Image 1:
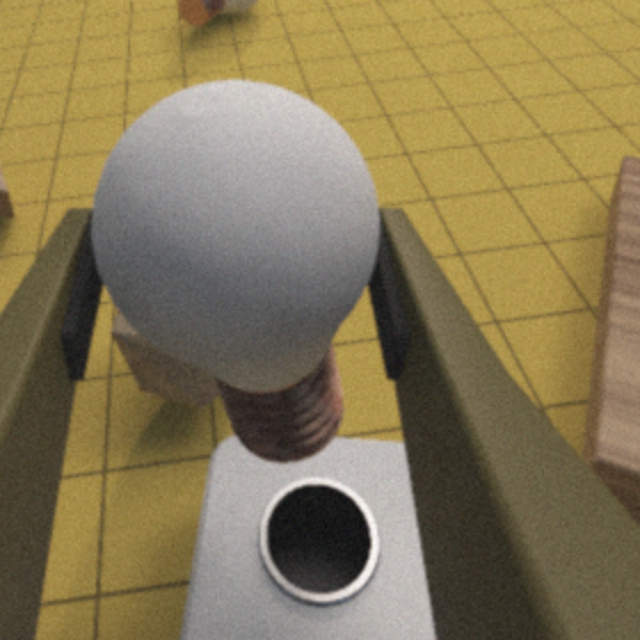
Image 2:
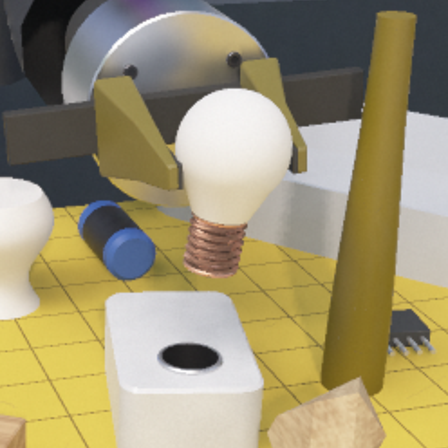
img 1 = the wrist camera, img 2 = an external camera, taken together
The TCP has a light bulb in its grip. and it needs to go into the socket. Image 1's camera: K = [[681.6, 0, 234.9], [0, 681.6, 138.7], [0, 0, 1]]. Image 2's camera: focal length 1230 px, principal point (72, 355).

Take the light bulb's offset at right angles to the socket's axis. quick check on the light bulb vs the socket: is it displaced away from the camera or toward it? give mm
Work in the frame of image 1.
away from the camera, 3 mm
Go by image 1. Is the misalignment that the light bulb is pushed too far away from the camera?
Yes
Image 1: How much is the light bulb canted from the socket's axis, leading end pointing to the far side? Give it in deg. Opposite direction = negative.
-1
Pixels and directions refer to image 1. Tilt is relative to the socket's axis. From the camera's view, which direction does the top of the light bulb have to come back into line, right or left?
Right
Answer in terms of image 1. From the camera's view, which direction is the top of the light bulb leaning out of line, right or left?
Left
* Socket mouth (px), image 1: (318, 535)
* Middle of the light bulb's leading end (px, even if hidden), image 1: (287, 411)
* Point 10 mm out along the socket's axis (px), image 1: (317, 504)
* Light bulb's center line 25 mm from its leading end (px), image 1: (255, 293)
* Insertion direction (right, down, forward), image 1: [0.08, 0.82, 0.57]
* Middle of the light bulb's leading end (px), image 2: (209, 267)
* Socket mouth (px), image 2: (190, 356)
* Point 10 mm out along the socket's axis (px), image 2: (191, 327)
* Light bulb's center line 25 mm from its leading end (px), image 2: (225, 187)
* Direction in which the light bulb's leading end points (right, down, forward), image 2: [-0.13, 0.88, 0.45]
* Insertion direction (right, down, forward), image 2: [-0.01, 0.89, 0.45]
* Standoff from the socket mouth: 31 mm
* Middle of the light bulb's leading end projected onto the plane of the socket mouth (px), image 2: (204, 359)
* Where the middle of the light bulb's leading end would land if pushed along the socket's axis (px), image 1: (295, 517)
